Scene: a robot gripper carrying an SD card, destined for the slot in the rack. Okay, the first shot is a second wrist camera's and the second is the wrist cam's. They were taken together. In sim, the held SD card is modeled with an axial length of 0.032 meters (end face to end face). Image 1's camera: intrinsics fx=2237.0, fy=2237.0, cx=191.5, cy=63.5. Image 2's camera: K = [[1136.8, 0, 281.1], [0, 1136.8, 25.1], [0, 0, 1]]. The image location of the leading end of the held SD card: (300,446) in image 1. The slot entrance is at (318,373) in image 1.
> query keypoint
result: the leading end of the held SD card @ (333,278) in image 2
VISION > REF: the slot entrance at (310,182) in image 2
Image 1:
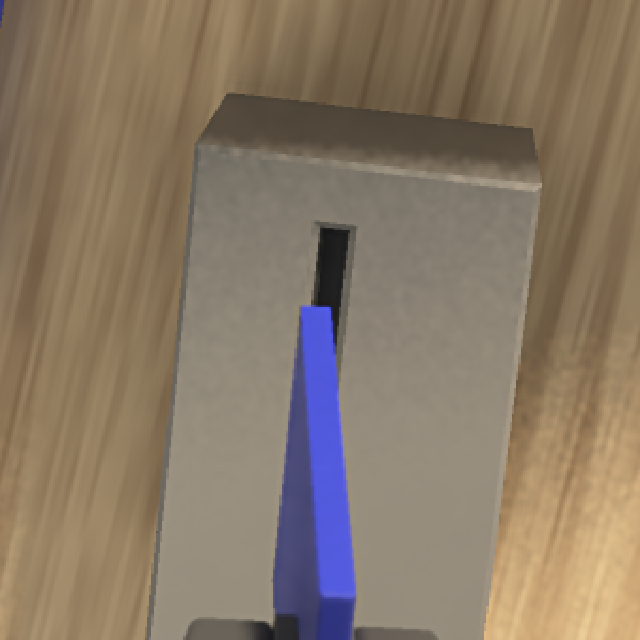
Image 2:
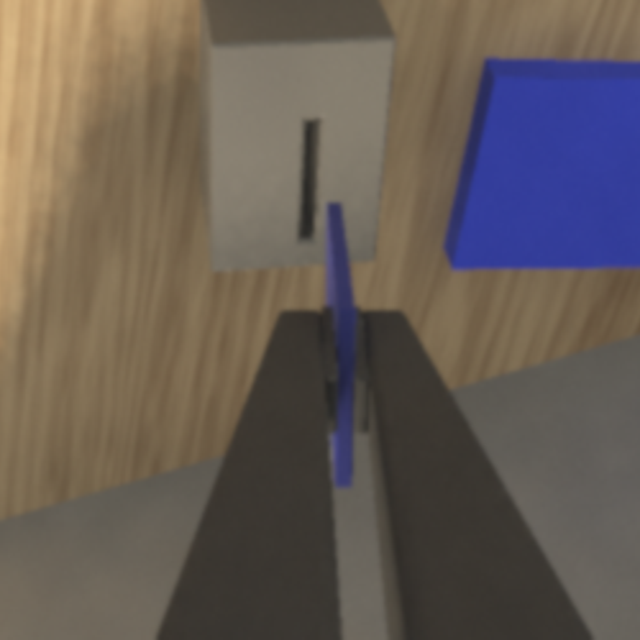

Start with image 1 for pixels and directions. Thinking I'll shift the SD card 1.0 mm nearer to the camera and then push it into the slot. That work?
Not yet. That move goes the wrong way. Swing the SD card's rear end 9° to the left and 15° nearer to the camera, pivoting on its leading end. Move the SD card 1.0 mm further from the camera. Then slide it straight in.
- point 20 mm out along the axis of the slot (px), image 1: (300,451)
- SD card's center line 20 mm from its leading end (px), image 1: (311,625)
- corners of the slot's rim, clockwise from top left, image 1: (319,228), (349,232), (317,515), (288,511)
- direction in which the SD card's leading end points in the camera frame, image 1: [0.01, -0.42, 0.91]
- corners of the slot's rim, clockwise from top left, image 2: (306,121), (321,120), (314,241), (300,241)
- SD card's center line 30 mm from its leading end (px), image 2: (344,391)
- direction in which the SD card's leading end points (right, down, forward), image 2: [0.00, -0.24, 0.97]
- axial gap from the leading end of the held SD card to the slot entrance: 21.8 mm
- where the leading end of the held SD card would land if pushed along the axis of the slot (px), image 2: (310,187)
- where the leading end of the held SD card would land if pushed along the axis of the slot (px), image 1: (319,361)
